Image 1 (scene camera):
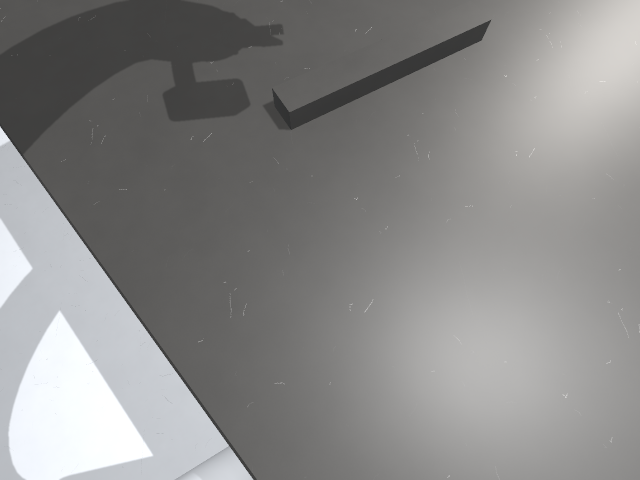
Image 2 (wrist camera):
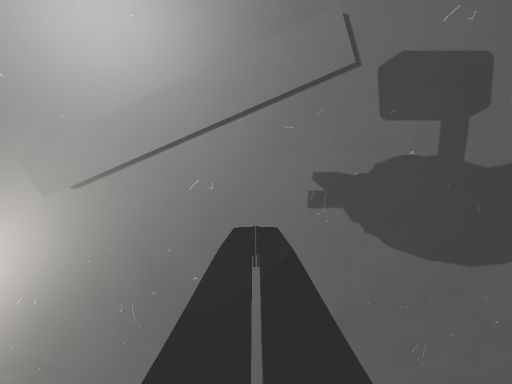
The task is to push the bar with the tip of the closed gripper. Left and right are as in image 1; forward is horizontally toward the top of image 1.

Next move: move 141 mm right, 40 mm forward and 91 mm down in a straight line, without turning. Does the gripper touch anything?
Yes.
